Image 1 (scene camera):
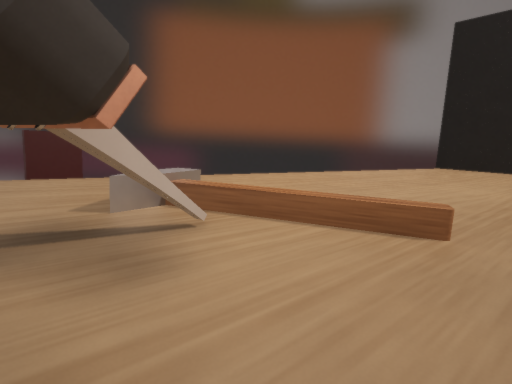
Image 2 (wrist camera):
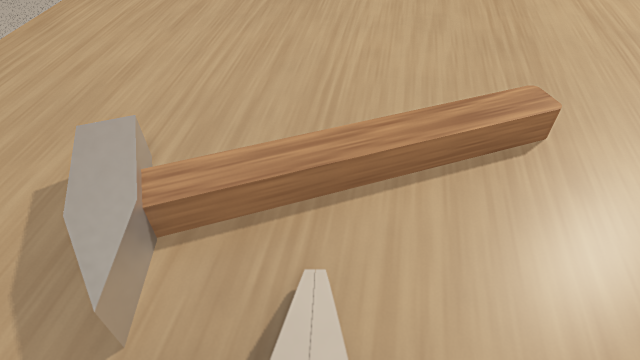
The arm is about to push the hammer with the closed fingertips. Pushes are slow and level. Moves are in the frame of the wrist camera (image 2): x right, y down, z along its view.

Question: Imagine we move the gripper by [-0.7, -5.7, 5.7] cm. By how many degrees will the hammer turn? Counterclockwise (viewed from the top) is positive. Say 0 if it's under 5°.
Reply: 22

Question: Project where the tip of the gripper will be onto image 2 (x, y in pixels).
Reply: [304, 143]

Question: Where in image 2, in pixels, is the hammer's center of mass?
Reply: [147, 193]

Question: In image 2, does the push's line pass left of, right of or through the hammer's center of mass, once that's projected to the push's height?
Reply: Right of it

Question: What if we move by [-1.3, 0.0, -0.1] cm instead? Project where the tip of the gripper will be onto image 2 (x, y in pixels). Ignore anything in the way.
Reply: [283, 274]

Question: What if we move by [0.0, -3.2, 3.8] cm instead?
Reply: [316, 190]
